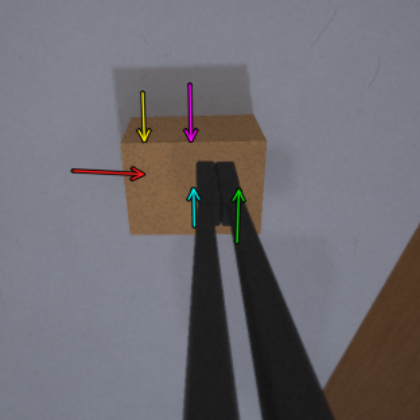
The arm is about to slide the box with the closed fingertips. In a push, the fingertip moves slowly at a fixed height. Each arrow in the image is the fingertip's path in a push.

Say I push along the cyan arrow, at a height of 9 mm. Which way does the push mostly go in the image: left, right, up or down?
up

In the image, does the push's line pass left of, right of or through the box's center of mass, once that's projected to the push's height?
Through it

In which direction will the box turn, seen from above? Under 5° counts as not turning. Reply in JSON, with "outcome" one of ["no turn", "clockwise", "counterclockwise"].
{"outcome": "no turn"}
